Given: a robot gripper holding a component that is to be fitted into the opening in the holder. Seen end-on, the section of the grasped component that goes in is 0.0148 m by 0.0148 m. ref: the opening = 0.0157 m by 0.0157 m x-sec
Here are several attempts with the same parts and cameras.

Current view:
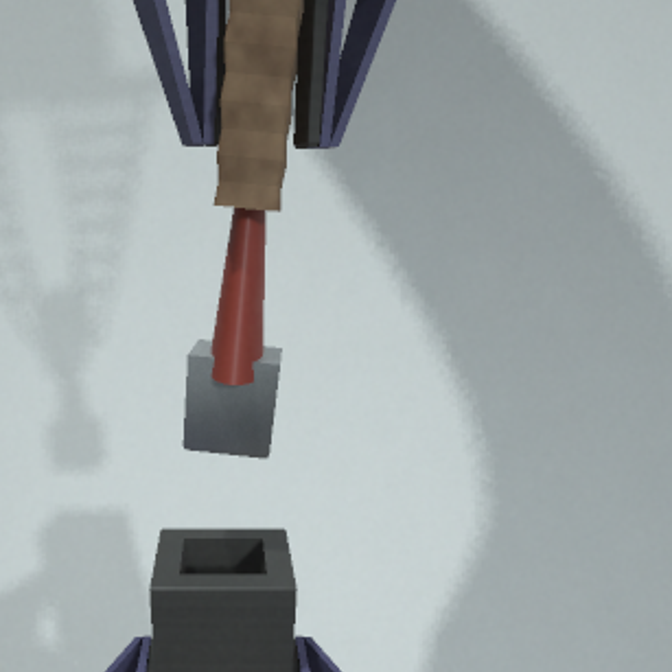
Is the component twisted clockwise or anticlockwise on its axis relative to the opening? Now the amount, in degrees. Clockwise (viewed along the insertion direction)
clockwise, 5°
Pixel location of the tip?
(229, 442)
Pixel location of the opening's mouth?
(223, 555)
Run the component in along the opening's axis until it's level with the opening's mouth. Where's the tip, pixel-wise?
(228, 544)

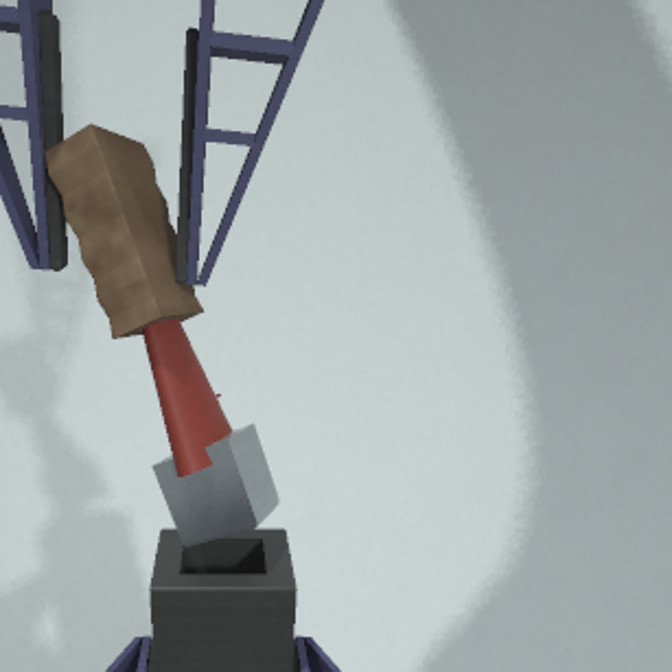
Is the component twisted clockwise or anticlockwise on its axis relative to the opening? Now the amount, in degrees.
clockwise, 18°
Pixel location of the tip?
(233, 525)
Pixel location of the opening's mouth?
(223, 555)
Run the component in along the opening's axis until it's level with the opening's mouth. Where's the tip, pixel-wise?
(233, 556)

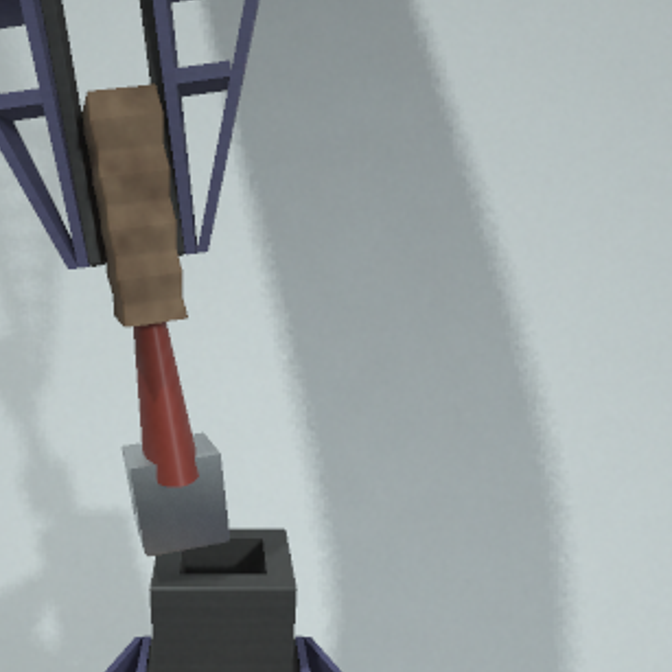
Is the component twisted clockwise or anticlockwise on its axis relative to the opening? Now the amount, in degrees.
anticlockwise, 12°
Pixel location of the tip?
(181, 534)
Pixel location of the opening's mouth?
(223, 555)
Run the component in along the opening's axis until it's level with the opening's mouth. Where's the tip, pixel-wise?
(182, 564)

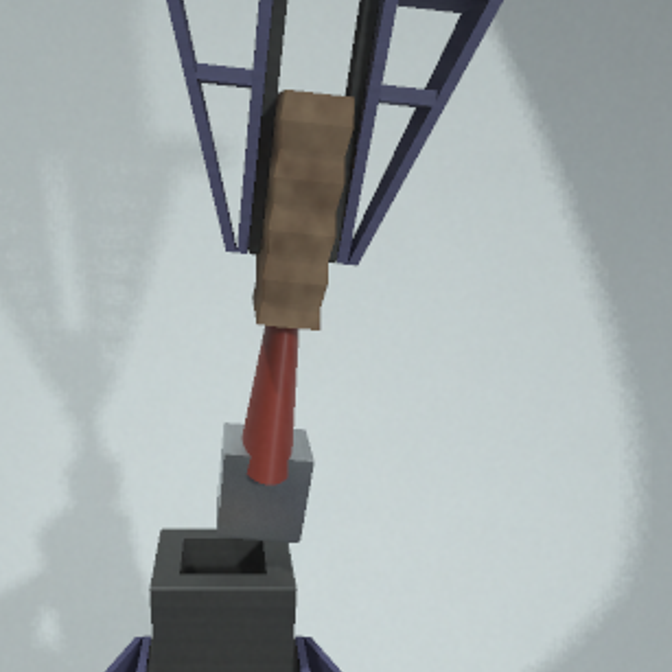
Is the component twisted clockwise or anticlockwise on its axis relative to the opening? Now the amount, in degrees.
0°
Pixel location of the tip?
(256, 521)
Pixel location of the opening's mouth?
(223, 555)
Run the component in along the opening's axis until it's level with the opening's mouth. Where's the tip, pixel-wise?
(255, 553)

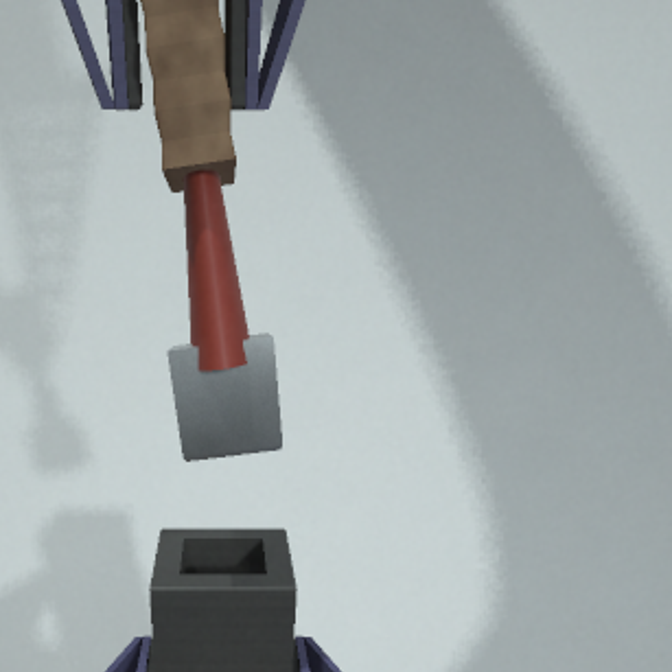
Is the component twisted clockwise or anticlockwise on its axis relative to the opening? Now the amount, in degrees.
anticlockwise, 1°
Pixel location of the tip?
(232, 447)
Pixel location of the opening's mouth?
(223, 555)
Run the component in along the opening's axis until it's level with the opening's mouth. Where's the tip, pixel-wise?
(231, 582)
